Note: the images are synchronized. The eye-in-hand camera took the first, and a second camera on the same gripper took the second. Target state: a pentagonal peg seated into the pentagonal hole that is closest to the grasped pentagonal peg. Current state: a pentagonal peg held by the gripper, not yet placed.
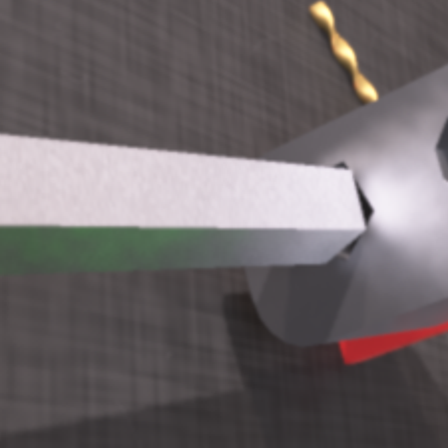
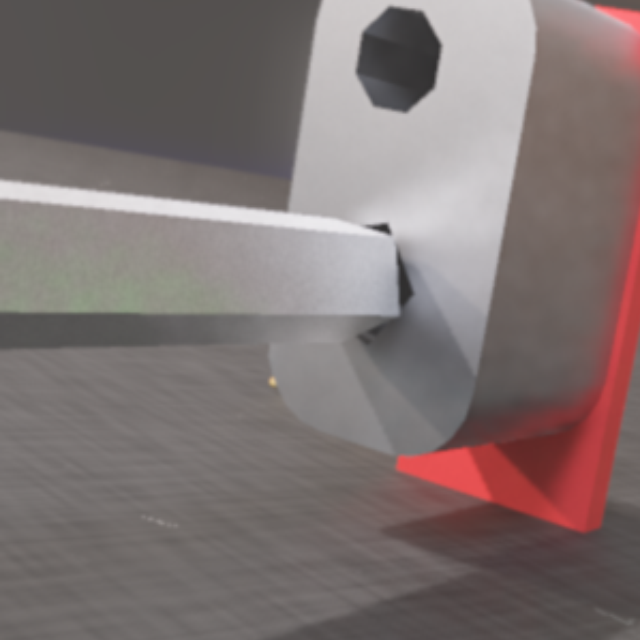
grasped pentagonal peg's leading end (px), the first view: (327,211)
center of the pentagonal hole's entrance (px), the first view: (332,211)
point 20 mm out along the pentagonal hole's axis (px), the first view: (249,208)
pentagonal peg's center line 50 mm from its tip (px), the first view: (70,202)
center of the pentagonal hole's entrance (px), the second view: (361,280)
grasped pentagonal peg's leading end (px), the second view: (356,279)
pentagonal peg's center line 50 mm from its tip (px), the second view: (27,263)
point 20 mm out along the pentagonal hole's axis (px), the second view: (256,274)
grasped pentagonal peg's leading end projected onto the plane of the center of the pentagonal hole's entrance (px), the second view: (362,280)
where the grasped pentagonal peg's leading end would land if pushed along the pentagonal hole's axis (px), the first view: (332,212)
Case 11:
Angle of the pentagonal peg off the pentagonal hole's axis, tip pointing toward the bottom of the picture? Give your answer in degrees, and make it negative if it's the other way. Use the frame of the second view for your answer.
0
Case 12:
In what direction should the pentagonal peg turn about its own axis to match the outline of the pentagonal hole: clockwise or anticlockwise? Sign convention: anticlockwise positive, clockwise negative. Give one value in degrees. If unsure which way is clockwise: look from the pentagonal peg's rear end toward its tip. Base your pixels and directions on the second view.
20
